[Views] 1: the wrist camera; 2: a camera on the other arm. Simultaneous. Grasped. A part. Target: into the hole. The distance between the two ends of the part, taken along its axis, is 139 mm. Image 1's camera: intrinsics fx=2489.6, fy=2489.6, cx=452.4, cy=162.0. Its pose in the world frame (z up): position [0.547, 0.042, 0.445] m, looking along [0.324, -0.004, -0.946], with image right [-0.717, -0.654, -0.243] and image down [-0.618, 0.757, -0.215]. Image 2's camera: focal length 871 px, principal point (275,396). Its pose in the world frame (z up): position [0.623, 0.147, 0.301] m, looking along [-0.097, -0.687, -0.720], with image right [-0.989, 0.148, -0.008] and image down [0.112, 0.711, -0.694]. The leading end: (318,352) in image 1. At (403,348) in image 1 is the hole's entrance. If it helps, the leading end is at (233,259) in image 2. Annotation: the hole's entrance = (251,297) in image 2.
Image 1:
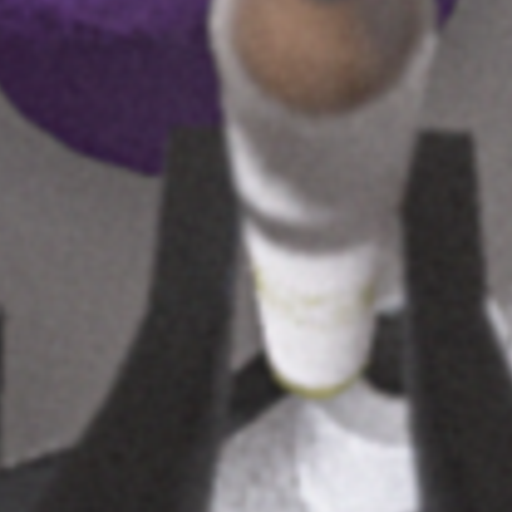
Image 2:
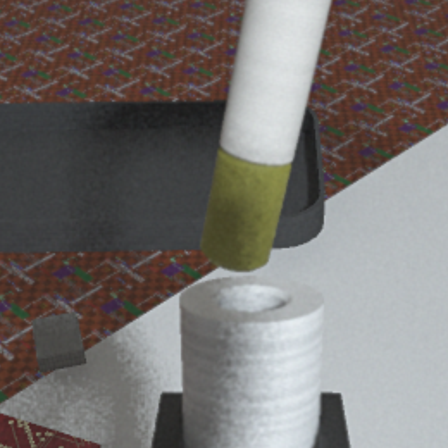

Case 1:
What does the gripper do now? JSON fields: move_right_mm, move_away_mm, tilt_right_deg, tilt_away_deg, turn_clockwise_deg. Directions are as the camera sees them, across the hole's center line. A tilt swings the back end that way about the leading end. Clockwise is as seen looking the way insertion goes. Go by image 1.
{"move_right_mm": 7.6, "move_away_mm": 3.7, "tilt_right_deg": -1, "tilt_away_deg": 15, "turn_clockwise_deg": 0}
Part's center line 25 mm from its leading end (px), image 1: (318,321)
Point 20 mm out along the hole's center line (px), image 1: (411,266)
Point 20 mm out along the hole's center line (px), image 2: (252,144)
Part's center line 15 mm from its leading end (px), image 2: (258,139)
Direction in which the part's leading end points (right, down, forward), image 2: [-0.22, 0.81, 0.55]
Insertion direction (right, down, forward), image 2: [-0.02, 0.90, 0.43]
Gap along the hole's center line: 8 mm
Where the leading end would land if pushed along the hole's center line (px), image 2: (233,318)
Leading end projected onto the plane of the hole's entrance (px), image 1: (317,381)
